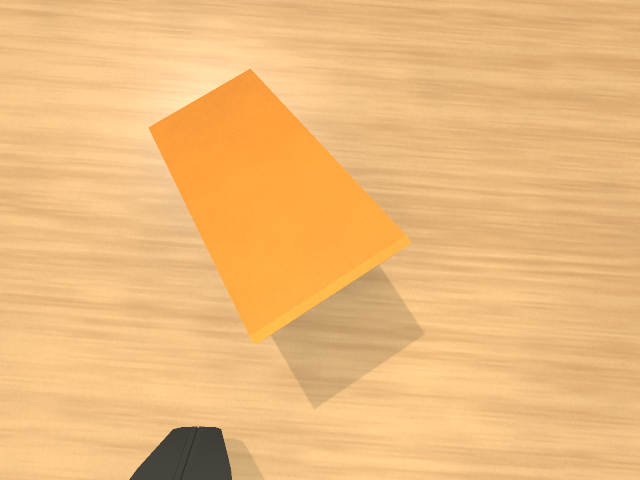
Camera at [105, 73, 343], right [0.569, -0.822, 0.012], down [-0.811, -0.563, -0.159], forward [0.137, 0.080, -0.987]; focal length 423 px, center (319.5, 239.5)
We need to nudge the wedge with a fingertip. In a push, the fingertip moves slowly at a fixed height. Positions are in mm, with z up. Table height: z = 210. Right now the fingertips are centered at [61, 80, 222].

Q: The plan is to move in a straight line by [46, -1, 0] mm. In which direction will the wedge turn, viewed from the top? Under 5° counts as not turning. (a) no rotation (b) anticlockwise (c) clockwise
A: b

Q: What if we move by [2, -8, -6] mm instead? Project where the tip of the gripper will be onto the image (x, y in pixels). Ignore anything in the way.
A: [232, 437]
